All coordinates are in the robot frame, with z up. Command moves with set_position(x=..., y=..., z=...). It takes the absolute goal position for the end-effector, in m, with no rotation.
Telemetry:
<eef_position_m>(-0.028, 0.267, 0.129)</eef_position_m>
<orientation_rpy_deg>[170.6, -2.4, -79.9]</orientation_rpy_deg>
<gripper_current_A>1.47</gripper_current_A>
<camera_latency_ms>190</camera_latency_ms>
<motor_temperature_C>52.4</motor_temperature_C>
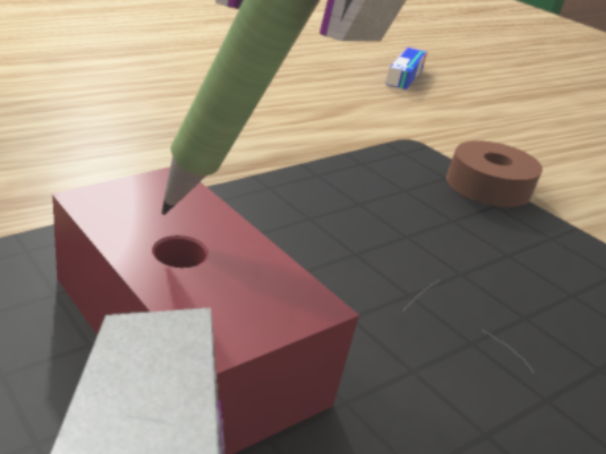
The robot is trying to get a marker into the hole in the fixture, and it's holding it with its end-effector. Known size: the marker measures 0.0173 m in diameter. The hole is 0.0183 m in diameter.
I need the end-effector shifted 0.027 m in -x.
set_position(x=-0.055, y=0.267, z=0.129)
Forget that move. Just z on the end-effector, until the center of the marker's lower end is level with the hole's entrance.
set_position(x=-0.028, y=0.267, z=0.118)
